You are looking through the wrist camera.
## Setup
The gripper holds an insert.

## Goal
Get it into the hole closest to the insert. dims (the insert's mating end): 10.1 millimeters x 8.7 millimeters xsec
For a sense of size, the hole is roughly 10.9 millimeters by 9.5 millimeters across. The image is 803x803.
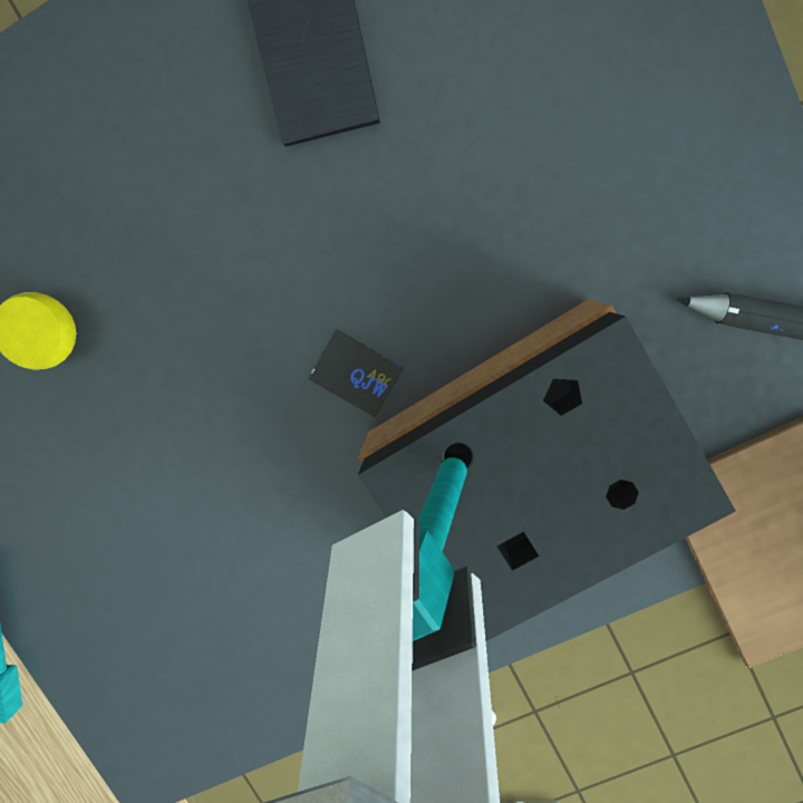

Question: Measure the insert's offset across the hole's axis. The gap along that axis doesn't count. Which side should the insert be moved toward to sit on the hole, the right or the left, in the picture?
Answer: right
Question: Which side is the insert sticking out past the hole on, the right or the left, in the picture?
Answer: left
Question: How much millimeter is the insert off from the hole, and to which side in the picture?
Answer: 1.8 mm to the left
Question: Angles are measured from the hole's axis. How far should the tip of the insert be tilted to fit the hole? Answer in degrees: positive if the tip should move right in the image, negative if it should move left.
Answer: -10°
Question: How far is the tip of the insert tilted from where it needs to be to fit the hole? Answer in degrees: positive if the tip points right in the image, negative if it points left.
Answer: +10°
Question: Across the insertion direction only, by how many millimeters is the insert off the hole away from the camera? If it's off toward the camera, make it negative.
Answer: +1.7 mm
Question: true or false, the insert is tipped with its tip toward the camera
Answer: true
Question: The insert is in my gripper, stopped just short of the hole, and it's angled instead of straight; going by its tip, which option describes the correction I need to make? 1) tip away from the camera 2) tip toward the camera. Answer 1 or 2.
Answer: 1
